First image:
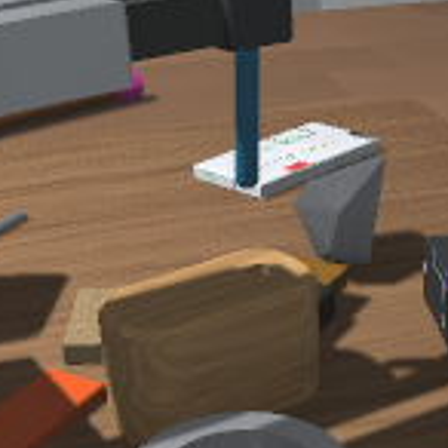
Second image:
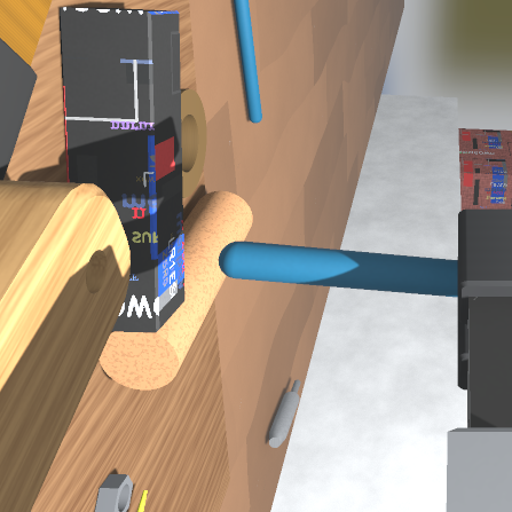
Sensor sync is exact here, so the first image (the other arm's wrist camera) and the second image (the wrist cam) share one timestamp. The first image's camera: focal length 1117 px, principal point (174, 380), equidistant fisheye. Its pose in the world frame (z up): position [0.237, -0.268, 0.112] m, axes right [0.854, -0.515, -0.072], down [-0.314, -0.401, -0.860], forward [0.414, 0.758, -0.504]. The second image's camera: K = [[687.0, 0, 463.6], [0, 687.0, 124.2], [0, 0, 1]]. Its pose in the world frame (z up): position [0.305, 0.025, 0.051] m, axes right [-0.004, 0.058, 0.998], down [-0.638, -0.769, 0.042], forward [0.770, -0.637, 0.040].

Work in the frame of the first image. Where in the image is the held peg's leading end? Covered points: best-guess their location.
(247, 188)
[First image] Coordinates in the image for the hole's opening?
(260, 269)
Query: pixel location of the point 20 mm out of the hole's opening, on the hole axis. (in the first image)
(256, 191)
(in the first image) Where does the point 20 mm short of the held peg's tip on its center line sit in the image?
(247, 109)
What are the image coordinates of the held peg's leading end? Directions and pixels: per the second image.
(219, 258)
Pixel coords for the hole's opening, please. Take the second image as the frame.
(96, 271)
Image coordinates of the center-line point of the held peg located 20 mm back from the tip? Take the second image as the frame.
(349, 269)
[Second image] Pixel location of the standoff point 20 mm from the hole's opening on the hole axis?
(225, 275)
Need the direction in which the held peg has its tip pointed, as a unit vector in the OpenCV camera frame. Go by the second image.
[-0.99, -0.11, -0.09]
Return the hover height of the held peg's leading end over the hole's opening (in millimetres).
20
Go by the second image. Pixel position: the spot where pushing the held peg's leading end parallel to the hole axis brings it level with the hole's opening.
(89, 253)
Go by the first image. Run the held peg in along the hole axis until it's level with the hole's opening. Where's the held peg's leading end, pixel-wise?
(250, 263)
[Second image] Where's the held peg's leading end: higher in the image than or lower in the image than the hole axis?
higher
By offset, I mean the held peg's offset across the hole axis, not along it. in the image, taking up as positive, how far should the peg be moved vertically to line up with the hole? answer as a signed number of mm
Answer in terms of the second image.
-3 mm
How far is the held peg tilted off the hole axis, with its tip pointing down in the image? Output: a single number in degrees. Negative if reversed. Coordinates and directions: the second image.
-3
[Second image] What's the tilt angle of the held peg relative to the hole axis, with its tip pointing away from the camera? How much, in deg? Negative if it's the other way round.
-4
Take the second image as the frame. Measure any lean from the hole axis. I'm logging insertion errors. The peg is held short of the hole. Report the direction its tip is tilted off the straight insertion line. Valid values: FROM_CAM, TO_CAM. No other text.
TO_CAM
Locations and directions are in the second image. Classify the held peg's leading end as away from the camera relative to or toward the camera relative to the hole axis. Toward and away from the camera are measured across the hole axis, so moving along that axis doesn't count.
toward
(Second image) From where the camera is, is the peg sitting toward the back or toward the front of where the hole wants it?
front
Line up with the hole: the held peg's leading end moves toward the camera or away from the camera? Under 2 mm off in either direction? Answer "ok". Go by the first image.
toward
